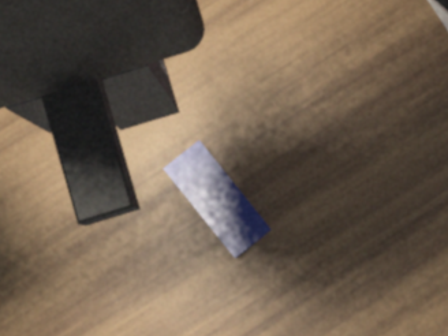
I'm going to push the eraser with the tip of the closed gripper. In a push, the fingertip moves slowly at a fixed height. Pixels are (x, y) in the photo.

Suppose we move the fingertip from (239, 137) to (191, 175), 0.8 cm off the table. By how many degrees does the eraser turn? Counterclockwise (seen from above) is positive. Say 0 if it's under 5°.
42
